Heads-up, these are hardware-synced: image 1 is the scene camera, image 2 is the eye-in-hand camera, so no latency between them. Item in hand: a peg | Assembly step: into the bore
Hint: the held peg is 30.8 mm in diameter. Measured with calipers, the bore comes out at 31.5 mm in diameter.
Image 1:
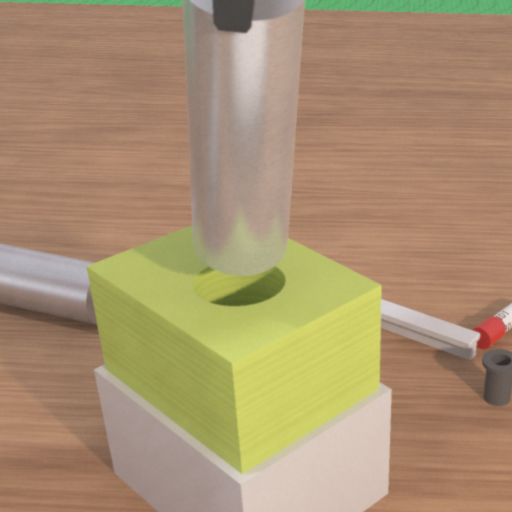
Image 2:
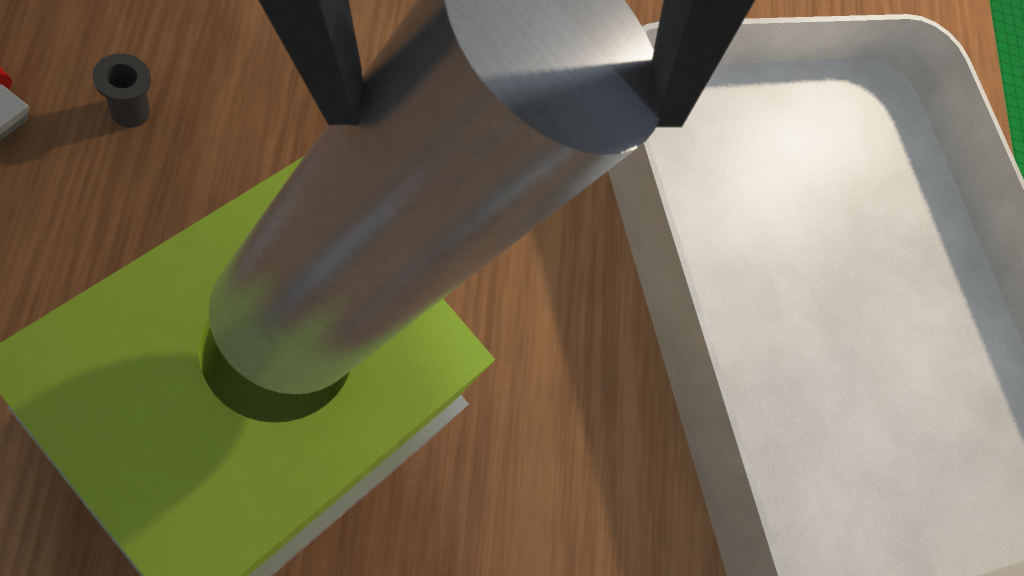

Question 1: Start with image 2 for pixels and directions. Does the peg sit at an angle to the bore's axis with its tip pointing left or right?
Left
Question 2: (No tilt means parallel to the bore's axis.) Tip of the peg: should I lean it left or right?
Right.
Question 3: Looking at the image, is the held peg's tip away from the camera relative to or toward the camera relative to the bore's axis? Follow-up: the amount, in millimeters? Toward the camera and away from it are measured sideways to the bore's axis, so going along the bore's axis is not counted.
Away, 1.7 mm
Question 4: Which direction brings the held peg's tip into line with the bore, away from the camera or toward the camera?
Toward
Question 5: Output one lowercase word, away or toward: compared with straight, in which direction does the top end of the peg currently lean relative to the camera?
away
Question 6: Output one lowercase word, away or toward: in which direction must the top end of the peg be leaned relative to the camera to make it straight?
toward
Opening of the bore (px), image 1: (239, 281)
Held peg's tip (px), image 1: (240, 241)
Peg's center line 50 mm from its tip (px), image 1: (242, 117)
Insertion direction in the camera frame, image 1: [-0.02, 0.83, 0.55]
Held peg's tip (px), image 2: (289, 317)
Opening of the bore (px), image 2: (278, 348)
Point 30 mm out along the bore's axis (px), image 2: (283, 302)
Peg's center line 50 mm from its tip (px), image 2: (404, 199)
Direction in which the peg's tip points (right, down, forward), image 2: [-0.54, 0.38, 0.75]
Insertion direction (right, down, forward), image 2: [-0.28, 0.34, 0.90]
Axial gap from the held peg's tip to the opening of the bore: 16.3 mm
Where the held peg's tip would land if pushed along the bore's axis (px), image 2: (286, 341)
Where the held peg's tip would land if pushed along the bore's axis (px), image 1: (244, 283)
